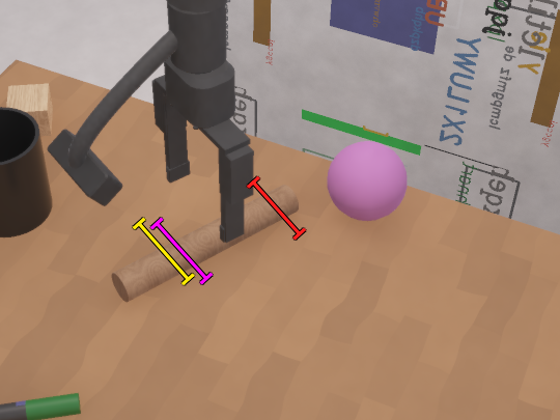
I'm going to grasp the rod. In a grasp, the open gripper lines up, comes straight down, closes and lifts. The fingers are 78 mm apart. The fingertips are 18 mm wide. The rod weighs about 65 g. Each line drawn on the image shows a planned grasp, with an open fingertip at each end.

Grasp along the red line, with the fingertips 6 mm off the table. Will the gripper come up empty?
No.
